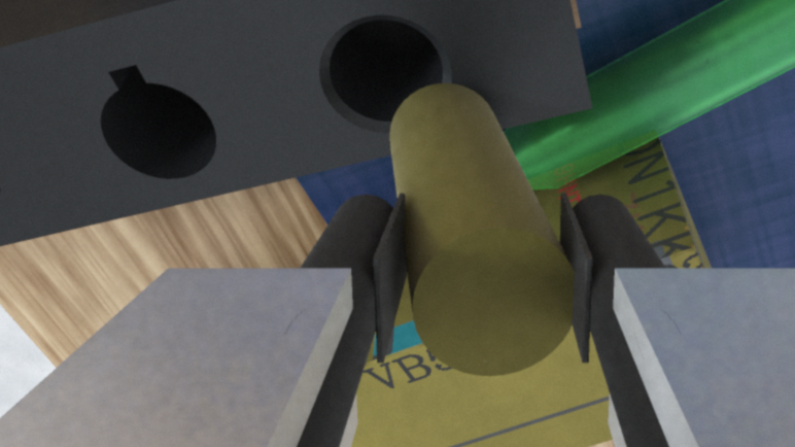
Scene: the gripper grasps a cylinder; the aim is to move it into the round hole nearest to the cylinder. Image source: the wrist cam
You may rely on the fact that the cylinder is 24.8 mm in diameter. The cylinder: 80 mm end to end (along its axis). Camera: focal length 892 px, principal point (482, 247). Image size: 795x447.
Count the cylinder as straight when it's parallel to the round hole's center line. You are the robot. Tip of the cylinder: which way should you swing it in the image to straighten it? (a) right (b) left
a
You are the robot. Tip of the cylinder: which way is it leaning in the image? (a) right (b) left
b
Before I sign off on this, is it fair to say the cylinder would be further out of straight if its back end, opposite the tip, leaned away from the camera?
No
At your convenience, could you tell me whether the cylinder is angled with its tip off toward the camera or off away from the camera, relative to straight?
Away
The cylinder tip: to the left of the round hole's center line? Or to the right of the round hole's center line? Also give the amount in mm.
Right, 14.0 mm
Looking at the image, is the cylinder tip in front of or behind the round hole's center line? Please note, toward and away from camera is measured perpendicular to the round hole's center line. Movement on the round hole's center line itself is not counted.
Behind
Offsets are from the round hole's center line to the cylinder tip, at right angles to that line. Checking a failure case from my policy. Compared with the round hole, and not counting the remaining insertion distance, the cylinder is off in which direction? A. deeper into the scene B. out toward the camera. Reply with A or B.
A
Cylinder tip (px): (444, 136)
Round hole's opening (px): (385, 77)
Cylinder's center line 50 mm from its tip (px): (471, 223)
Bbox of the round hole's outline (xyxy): [328, 24, 442, 125]
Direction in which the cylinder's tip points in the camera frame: [-0.13, -0.42, 0.90]
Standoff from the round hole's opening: 4.5 mm
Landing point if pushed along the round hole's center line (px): (444, 126)
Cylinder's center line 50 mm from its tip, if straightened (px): (442, 282)
